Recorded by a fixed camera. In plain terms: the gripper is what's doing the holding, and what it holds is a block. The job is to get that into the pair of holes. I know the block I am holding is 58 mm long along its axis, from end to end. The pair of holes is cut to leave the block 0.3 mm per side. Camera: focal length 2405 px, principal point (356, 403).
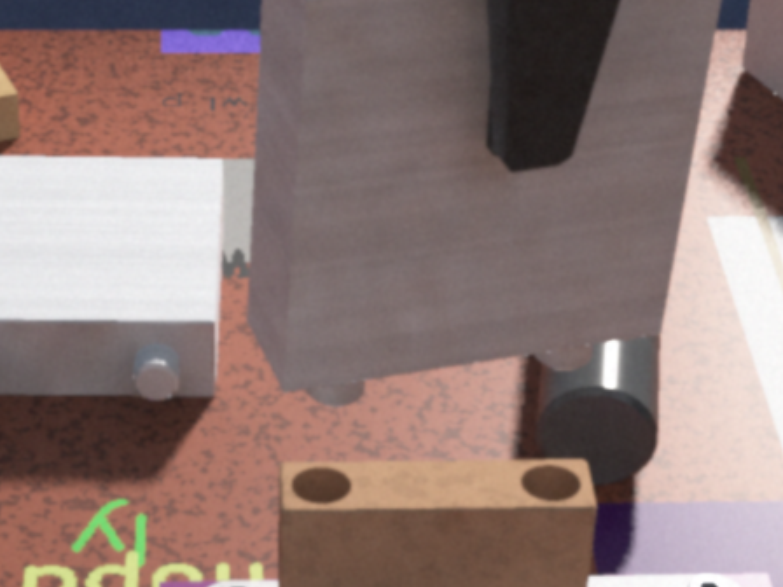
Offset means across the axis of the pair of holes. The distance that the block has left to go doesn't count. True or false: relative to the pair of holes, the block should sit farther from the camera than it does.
True
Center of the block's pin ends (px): (449, 373)
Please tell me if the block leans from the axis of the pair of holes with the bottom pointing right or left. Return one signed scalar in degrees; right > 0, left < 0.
-2
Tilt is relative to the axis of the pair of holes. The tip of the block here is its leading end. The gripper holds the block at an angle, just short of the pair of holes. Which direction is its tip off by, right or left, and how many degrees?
Left, 2 degrees
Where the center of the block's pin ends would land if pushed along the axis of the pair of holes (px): (441, 511)
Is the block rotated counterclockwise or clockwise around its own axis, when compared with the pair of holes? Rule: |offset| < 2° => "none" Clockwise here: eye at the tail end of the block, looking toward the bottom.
Counterclockwise
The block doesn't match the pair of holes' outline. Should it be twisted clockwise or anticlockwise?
clockwise
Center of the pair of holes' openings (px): (436, 484)
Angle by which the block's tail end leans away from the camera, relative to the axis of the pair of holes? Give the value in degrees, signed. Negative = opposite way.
-2
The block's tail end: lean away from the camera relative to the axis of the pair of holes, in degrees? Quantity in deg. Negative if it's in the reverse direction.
-2
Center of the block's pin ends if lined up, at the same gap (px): (444, 347)
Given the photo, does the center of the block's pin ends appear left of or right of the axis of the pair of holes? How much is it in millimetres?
Right, 0.9 mm
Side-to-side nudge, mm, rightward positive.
-0.9 mm
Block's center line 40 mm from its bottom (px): (482, 88)
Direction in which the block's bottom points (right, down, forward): [-0.07, 0.78, 0.62]
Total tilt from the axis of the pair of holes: 3°
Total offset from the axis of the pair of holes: 5.6 mm
